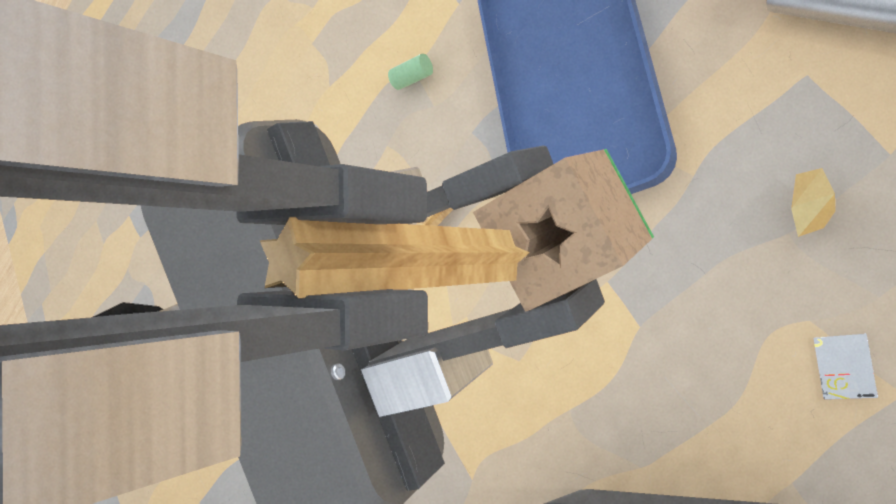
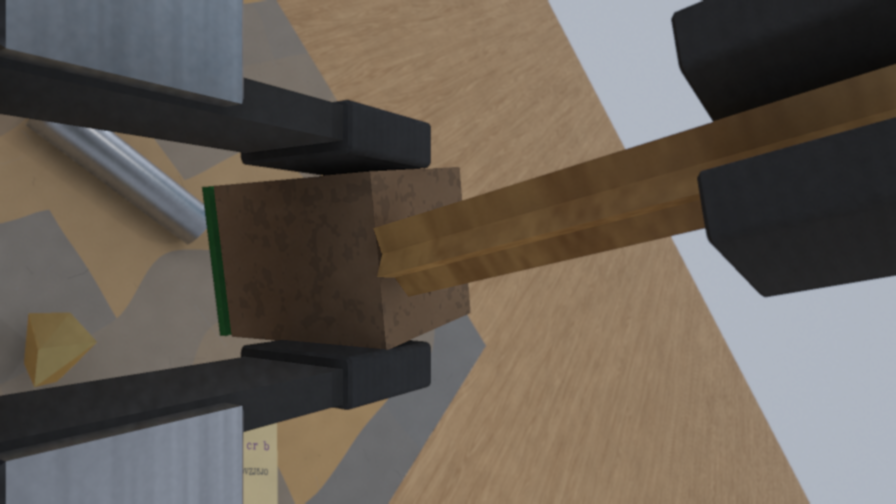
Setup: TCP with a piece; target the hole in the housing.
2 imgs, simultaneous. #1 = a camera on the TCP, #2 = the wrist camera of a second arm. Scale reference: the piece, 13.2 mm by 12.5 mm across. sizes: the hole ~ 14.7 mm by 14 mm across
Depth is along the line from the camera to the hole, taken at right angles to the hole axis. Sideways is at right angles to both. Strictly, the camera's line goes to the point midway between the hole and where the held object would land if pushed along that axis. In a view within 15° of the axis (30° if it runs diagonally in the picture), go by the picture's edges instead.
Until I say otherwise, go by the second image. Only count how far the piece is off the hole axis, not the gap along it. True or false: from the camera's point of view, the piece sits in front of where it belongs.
True
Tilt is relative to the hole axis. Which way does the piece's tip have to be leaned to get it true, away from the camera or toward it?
Toward
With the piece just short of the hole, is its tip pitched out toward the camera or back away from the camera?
Back away from the camera
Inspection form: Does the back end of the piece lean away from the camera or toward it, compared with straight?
The back end leans 2° toward the camera.
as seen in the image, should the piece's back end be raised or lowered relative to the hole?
it should be lowered.
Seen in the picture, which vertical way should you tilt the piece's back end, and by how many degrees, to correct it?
Down, 12°
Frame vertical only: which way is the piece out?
Toward the bottom
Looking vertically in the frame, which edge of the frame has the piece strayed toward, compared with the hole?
The bottom edge
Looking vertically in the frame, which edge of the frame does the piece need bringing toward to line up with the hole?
The top edge
